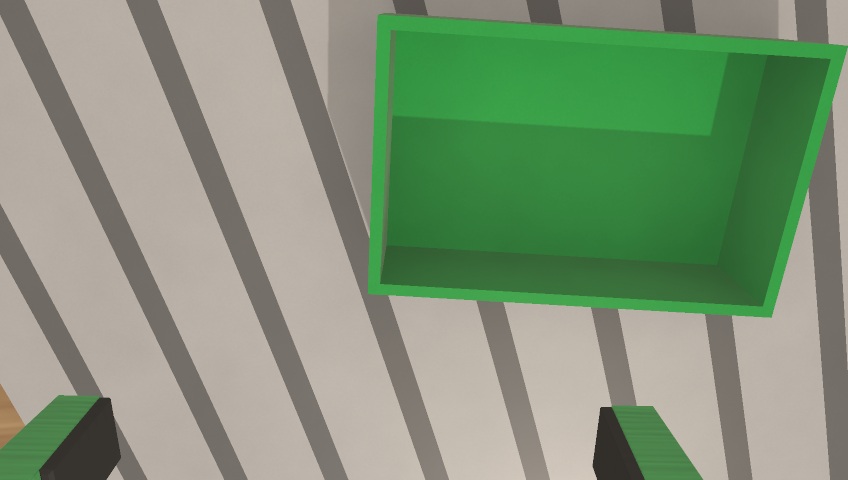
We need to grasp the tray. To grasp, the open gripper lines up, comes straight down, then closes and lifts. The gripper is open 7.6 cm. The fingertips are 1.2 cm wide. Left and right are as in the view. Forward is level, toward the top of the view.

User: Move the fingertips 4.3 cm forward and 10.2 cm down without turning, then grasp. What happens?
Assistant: The fingers miss it, and close on air.

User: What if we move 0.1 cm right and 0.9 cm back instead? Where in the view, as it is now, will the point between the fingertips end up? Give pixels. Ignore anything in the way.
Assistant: [364, 476]

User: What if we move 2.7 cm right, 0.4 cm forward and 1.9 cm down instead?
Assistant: [514, 346]

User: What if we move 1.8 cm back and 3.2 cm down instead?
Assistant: [375, 409]

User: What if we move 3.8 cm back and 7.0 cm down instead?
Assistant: [387, 386]

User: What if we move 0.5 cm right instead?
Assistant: [390, 431]

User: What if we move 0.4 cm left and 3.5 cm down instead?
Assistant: [357, 327]

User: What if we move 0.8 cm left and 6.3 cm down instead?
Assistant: [352, 273]
